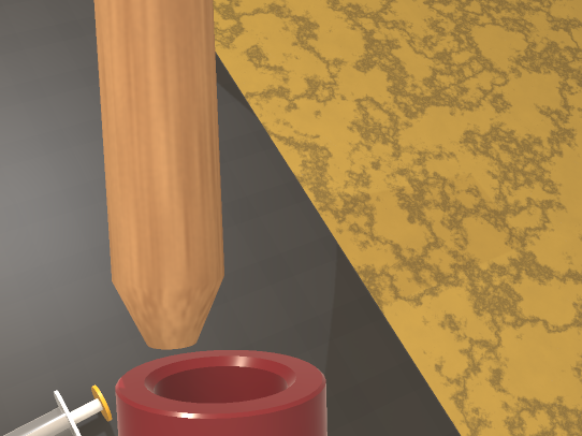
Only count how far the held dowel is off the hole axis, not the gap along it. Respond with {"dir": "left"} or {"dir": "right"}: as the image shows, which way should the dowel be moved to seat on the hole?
{"dir": "right"}
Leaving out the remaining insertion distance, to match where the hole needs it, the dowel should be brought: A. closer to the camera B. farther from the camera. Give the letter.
B
